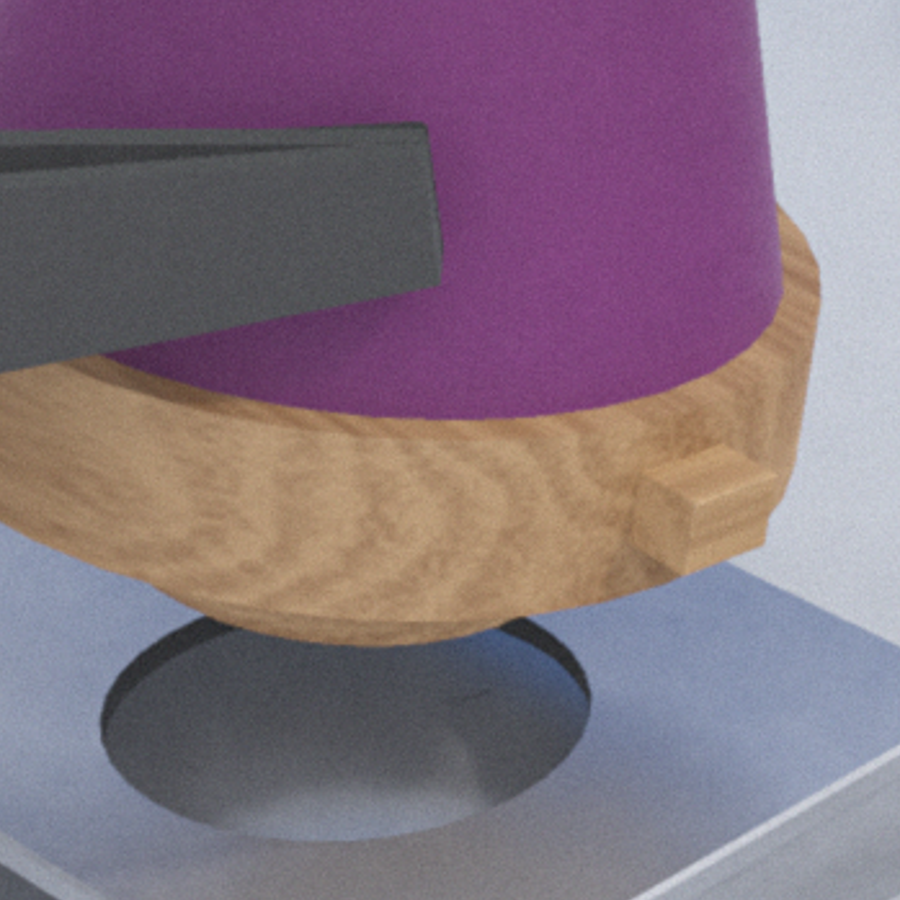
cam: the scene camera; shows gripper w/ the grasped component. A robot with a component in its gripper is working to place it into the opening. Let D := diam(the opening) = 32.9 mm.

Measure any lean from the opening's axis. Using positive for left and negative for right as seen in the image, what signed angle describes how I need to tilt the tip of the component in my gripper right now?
-8°
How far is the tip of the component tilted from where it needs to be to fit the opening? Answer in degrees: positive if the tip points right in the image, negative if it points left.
-8°
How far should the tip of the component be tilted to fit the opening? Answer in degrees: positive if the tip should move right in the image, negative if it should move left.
+8°
